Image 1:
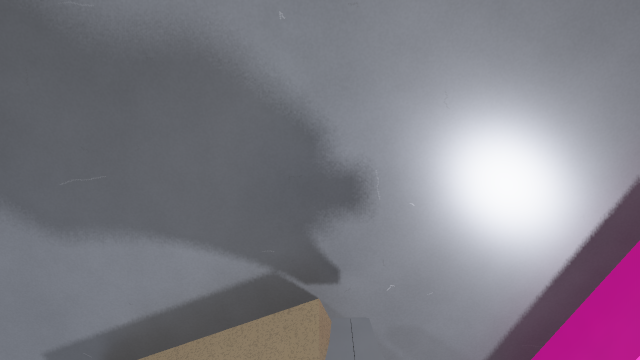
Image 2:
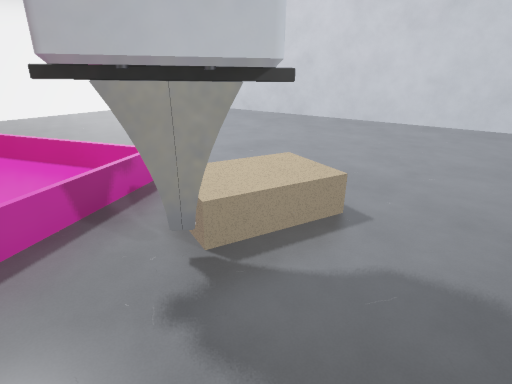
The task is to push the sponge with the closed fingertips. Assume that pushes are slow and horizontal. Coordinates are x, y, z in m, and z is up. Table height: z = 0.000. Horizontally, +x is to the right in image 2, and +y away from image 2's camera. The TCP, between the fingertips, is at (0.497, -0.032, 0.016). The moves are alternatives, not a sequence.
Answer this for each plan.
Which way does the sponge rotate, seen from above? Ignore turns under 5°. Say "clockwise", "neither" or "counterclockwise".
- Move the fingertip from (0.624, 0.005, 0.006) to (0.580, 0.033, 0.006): counterclockwise
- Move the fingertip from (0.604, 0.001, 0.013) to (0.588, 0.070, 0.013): counterclockwise
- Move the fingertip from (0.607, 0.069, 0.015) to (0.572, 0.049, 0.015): neither
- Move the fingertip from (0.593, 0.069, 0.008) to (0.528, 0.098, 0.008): counterclockwise
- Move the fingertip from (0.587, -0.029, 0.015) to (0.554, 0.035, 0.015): counterclockwise
